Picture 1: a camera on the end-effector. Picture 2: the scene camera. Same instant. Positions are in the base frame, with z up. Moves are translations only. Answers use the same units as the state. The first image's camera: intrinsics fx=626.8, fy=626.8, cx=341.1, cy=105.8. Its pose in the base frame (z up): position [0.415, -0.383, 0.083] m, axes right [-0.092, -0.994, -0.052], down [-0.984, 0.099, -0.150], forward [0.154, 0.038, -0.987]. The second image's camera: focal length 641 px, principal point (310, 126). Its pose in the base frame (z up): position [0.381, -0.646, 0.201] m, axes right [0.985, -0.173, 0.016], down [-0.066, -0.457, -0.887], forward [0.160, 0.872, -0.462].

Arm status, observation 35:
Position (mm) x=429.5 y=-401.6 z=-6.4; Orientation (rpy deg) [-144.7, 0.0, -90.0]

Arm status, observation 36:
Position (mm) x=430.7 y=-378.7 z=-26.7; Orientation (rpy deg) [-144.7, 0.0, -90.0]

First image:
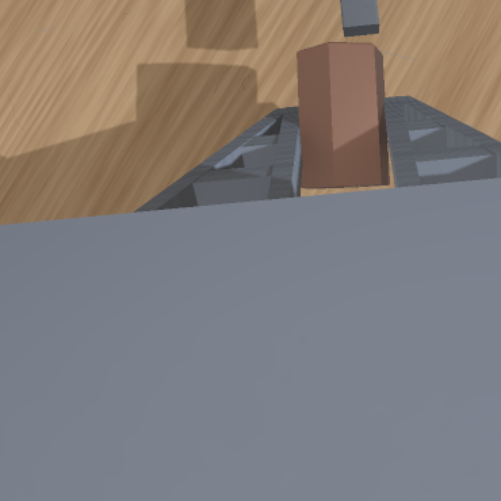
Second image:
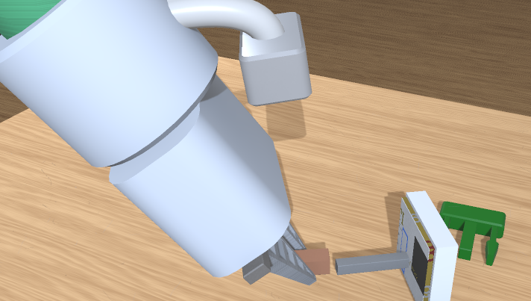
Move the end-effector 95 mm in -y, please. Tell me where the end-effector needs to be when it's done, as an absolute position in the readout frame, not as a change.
x=430.7 y=-473.7 z=-26.7

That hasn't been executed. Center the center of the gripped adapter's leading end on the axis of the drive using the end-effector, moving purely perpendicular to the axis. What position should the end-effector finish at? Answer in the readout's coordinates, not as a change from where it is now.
x=430.7 y=-382.7 z=-27.9
